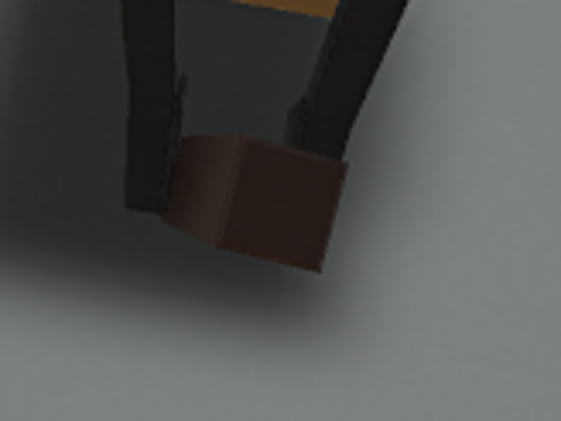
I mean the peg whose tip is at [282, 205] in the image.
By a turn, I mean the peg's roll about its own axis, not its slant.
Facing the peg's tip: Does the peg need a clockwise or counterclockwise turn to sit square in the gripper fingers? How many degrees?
5° counterclockwise
